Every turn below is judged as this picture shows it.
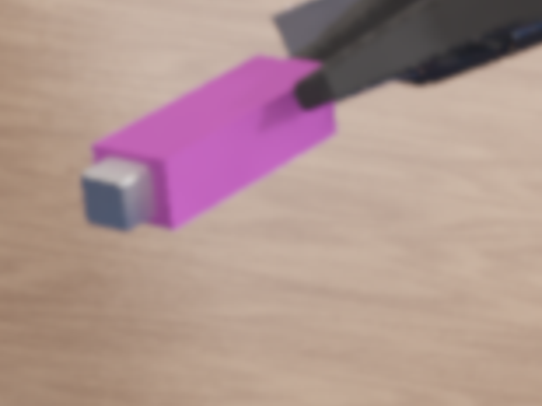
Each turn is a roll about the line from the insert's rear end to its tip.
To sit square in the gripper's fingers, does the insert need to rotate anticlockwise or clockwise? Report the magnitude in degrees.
26° anticlockwise
